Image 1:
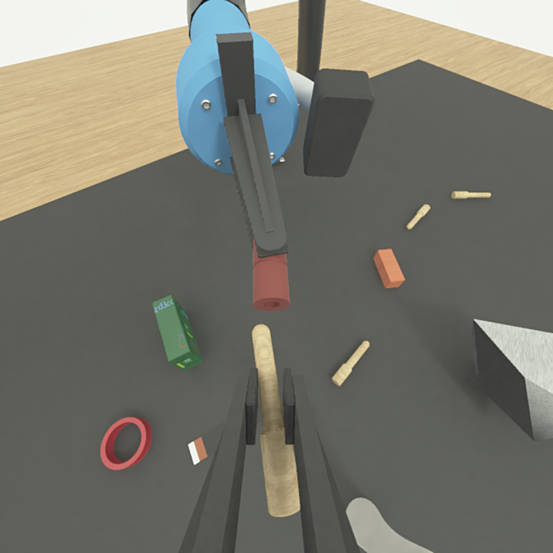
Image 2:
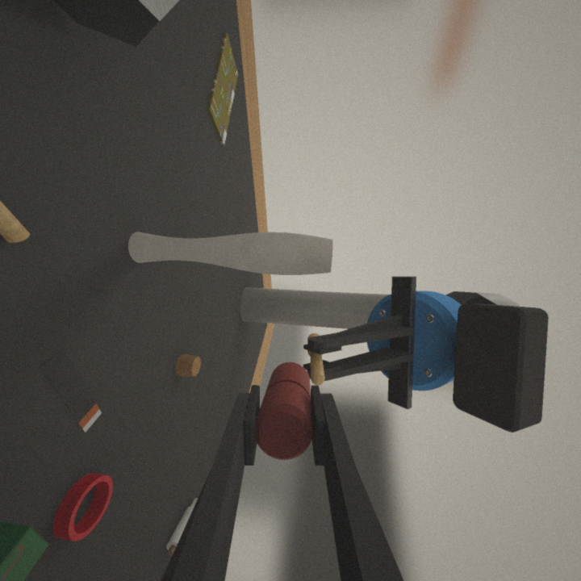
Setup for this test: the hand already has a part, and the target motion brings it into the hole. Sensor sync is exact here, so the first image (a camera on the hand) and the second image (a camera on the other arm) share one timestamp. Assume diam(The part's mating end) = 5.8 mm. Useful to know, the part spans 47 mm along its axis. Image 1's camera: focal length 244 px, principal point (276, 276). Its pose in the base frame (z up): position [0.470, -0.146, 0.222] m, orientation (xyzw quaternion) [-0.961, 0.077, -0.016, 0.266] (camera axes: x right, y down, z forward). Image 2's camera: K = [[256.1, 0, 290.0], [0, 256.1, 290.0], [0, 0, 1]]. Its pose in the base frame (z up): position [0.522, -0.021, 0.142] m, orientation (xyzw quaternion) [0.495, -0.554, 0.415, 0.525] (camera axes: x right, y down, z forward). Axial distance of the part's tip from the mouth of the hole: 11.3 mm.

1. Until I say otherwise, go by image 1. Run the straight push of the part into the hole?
No. Tilt the part's back end 7 degrees left, pivoting on its tip. Move the part 4.3 mm right and 10.8 mm farther from the camera. Then slide it straight in.
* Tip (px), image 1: (259, 325)
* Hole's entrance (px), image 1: (271, 304)
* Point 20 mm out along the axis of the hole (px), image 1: (273, 357)
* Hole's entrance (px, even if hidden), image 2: (290, 381)
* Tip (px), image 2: (318, 381)
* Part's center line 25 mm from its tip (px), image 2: (315, 355)
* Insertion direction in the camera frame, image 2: [-0.06, 0.06, -1.00]
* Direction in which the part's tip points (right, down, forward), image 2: [-0.06, 0.18, -0.98]
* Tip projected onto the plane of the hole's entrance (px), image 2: (319, 394)
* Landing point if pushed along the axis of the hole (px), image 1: (259, 293)
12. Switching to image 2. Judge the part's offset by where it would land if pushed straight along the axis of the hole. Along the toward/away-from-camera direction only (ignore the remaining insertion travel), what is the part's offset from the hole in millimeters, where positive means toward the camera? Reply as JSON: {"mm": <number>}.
{"mm": -4.6}
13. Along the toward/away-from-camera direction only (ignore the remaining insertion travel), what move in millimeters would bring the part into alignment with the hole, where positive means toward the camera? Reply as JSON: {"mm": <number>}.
{"mm": 4.6}
